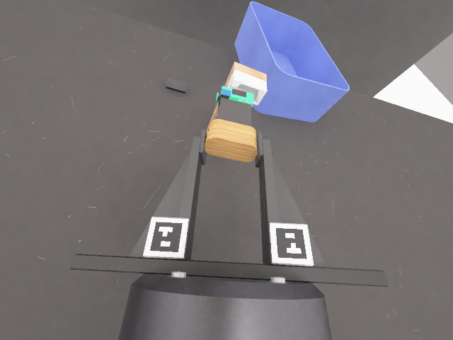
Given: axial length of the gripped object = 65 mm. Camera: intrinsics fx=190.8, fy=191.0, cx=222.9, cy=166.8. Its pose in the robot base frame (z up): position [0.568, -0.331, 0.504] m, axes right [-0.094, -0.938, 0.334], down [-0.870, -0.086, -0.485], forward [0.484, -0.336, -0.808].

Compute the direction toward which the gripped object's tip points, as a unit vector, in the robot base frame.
[0.97, -0.23, -0.10]
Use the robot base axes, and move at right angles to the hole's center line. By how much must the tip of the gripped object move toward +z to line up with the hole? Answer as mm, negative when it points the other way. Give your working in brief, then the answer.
Move to the right ≈ 8.3 mm, along [-0.15, -0.91, 0.39]
Move further from the camera ≈ 2.3 mm, along [-0.07, -0.39, -0.92]
z: 8.3 × 0.39 + 2.3 × -0.92 = 1.1 mm
=> 1.1
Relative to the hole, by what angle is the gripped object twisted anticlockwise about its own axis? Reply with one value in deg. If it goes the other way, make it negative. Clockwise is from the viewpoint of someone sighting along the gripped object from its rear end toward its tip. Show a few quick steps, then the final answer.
Across its tip, its midline runs from [224, 89] to [247, 95]
Matched to the hole, that would run from [225, 88] to [247, 97]
So it's rolled about 8° anticlockwise
=> 8
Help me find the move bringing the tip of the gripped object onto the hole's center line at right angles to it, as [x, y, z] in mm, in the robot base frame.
[-1.4, -8.4, 1.1]
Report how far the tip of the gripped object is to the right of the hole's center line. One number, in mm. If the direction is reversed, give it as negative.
-8.3
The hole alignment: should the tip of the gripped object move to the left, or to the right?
right
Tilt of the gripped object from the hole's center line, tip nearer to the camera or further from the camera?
further
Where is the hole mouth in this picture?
[246, 93]
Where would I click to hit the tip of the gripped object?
[236, 92]
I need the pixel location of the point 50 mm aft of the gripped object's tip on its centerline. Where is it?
[232, 134]
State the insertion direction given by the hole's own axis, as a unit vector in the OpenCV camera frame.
[0.07, -0.84, 0.53]
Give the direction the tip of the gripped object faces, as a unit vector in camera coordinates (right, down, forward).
[0.09, -0.78, 0.62]
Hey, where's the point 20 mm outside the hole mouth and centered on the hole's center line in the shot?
[246, 110]
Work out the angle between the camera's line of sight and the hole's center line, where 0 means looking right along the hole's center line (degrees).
36°
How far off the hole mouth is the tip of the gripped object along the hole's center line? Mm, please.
2.5 mm
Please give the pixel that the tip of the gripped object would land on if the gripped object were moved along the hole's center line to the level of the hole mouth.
[236, 90]
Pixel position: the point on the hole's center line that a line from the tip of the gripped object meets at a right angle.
[246, 95]
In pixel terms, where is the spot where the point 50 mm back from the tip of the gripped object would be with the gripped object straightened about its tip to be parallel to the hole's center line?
[234, 140]
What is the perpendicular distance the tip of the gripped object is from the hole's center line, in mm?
8.6 mm
